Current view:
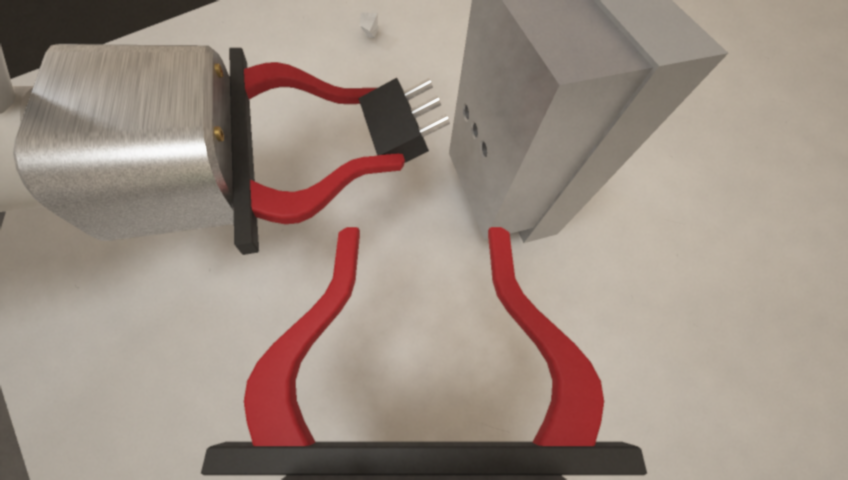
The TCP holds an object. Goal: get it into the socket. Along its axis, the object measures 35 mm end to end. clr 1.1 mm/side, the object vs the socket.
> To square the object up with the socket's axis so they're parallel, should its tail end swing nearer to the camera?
Yes

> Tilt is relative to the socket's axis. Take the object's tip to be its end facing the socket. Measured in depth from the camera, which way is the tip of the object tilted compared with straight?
Toward the camera

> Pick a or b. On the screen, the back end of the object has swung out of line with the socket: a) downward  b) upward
a

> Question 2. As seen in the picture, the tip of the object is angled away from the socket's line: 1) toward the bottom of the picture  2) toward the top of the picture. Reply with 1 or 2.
2

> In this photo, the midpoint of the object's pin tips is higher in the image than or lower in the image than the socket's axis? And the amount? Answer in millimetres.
16 mm higher

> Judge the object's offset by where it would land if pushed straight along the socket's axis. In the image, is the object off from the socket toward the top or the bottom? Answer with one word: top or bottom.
top

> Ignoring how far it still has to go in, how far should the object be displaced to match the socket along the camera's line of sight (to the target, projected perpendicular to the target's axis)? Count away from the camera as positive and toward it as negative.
-6 mm

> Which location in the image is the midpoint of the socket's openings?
(474, 130)

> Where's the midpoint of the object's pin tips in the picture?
(439, 100)

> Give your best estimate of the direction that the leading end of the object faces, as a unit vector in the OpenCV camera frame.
[0.90, -0.40, -0.17]

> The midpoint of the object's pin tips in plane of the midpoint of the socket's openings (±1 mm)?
No

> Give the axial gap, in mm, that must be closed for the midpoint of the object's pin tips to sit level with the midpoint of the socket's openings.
13 mm

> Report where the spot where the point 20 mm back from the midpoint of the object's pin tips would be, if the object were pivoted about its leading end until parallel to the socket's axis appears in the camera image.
(397, 107)

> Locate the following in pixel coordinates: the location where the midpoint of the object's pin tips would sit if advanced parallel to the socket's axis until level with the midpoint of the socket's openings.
(465, 95)
